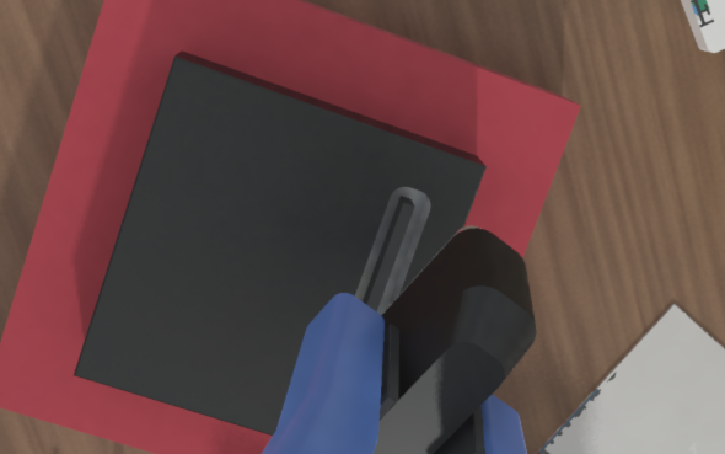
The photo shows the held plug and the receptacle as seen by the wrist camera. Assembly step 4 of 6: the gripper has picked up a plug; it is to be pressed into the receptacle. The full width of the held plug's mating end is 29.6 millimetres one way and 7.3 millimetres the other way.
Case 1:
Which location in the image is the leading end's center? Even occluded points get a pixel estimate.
[424, 300]

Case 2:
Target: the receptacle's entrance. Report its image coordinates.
[387, 266]

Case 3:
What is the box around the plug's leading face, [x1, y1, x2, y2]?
[353, 225, 497, 371]

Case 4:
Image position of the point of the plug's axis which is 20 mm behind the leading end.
[424, 366]

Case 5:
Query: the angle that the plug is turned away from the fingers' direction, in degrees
0°

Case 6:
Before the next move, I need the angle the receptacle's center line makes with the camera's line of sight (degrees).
14°

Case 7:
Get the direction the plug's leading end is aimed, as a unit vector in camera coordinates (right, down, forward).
[-0.02, -0.46, 0.89]

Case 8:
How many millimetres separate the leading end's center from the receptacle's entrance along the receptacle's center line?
Unclear from nearly end-on: probably 18 to 42 mm. A look from the side would settle it.

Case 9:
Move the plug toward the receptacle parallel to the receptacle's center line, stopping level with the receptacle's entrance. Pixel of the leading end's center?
[406, 249]

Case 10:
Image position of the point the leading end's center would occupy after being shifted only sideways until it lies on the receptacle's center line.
[402, 320]

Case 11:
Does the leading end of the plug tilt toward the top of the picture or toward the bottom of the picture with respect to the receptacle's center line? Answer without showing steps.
up

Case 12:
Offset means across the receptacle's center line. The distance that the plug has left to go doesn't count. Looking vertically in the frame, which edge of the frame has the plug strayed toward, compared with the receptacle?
The top edge

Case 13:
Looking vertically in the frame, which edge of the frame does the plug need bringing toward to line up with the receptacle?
The bottom edge

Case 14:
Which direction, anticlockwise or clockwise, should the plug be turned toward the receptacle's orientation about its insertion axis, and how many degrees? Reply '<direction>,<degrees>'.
anticlockwise,19

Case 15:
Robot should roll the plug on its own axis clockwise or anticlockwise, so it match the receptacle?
anticlockwise

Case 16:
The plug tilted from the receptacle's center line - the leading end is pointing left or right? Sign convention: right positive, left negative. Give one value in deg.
+5

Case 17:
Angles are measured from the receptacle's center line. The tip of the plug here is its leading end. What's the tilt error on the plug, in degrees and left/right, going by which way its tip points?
5° right
